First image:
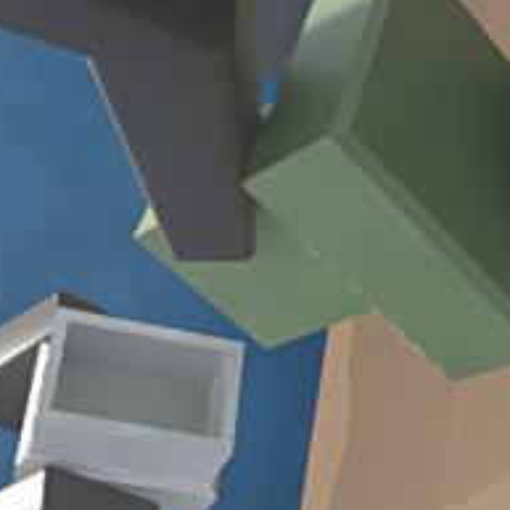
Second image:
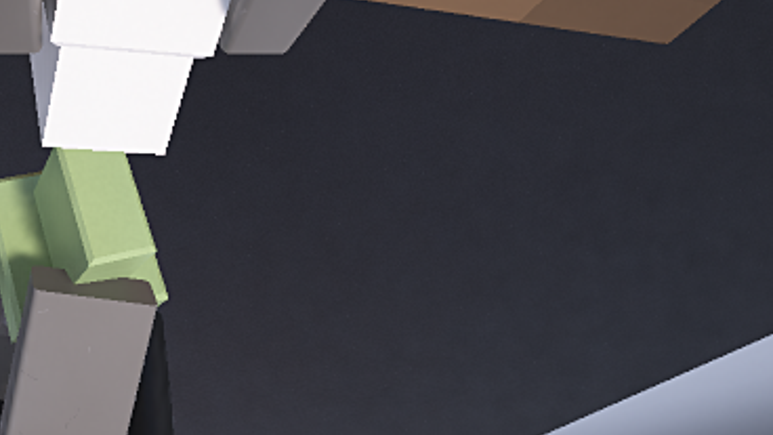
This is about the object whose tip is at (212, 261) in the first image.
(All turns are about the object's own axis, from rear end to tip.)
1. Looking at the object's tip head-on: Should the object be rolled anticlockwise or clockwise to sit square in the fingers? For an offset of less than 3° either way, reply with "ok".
Clockwise
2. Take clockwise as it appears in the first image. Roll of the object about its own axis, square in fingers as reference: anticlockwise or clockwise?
Clockwise
